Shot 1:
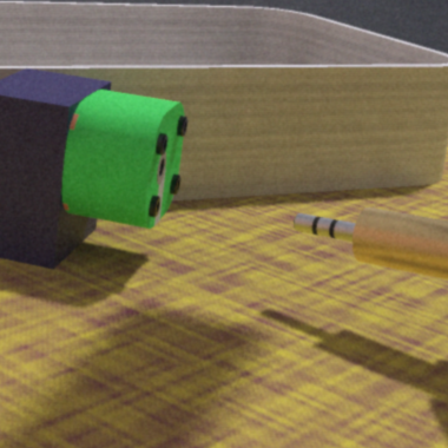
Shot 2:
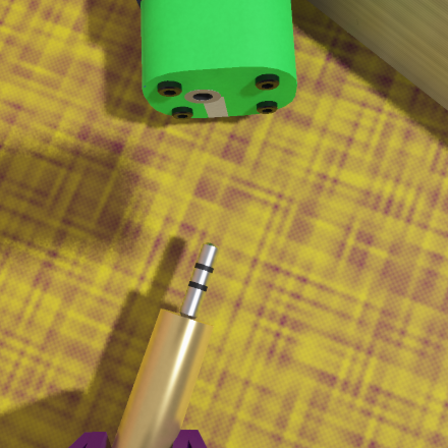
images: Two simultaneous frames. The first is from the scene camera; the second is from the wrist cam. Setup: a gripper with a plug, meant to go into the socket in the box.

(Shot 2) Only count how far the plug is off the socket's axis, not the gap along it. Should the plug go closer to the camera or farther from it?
Closer

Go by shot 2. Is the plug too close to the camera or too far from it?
Too far

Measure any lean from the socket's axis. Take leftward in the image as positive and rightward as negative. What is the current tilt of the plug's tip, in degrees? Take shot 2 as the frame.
-21°

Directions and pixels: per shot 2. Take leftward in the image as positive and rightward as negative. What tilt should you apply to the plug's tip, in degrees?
21°

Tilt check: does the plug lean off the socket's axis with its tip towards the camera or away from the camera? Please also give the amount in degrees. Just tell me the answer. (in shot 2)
away, 4 deg

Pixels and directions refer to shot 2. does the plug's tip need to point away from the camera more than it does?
no
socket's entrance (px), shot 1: x=161, y=167
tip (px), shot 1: x=296, y=221
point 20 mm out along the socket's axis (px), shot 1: x=262, y=185
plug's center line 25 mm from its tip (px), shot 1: x=422, y=245
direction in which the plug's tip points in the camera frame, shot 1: [-0.77, -0.11, 0.63]
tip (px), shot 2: x=212, y=244
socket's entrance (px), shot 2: x=202, y=96
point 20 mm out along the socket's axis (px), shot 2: x=207, y=202
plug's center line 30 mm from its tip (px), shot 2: x=156, y=408
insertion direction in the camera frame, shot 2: [-0.06, -0.98, 0.17]
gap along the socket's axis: 2.73 cm
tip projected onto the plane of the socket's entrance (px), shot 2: x=206, y=107
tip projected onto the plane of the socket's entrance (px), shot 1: x=158, y=195

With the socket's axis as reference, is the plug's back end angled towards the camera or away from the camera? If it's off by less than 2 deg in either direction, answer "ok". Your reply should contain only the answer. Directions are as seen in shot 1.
towards

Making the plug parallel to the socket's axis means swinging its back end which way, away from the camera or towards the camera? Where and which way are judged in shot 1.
away
